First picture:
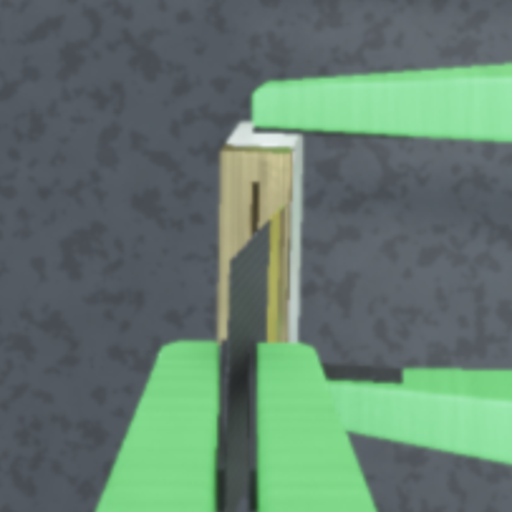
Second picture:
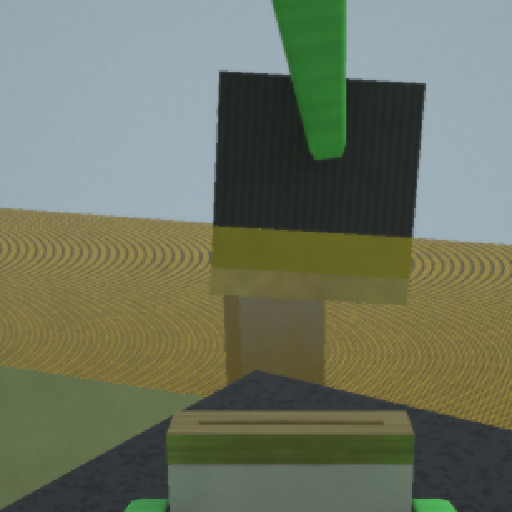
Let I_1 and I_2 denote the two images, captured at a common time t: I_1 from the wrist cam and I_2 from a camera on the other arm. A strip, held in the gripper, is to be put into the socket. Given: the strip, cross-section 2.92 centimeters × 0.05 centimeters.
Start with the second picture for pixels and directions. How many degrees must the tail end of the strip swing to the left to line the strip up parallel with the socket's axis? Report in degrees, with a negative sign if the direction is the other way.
+3.3
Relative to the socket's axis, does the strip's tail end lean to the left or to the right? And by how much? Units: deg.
right, 3.3 degrees
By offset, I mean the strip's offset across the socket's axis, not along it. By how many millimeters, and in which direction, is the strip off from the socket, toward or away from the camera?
6.2 mm toward the camera
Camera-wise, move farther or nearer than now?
Farther
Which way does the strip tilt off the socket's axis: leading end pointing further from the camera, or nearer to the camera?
nearer
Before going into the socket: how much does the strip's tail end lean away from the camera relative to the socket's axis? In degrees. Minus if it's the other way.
+4.6
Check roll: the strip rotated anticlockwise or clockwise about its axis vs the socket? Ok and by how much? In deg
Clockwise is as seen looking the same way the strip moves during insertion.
0.0 degrees
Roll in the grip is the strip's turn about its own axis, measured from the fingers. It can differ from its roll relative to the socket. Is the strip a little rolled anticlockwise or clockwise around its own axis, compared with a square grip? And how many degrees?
clockwise, 1.1 degrees
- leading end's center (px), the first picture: [280, 316]
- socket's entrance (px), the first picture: [252, 281]
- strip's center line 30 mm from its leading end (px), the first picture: [230, 392]
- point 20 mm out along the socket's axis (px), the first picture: [234, 327]
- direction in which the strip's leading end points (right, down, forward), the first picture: [0.20, -0.09, 0.98]
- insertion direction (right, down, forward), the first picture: [0.12, -0.15, 0.98]
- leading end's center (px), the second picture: [308, 299]
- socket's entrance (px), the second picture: [290, 422]
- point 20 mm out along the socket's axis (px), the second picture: [290, 302]
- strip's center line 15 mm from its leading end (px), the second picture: [315, 197]
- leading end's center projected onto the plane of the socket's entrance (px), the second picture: [307, 437]
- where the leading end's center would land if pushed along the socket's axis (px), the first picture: [295, 266]
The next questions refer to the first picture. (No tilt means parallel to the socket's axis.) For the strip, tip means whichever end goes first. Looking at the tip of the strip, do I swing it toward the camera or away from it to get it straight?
Toward
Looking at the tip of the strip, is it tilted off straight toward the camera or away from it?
Away
